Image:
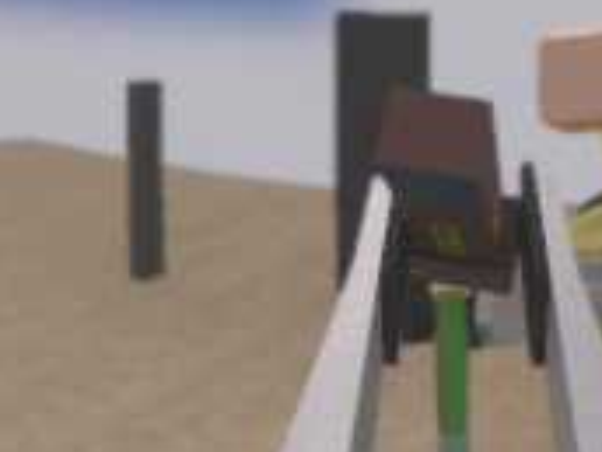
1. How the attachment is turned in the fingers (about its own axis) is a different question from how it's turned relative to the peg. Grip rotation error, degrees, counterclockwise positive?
-11°

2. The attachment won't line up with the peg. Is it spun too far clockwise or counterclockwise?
It's spun 11° too far clockwise.

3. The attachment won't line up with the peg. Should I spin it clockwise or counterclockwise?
Spin it 11° counterclockwise.

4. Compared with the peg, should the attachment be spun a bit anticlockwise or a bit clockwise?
anticlockwise

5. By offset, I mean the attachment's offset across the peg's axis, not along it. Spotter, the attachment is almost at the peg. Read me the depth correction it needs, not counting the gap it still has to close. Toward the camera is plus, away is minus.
-8.8 mm

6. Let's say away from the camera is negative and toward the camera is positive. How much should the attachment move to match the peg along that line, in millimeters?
-8.8 mm

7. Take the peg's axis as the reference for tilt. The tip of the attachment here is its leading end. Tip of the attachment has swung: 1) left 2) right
2

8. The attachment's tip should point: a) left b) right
a

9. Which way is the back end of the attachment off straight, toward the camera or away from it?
Toward the camera, by 22°.

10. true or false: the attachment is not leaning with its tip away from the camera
false

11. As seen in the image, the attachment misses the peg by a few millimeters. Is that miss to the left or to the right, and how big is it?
To the right, 3.4 mm
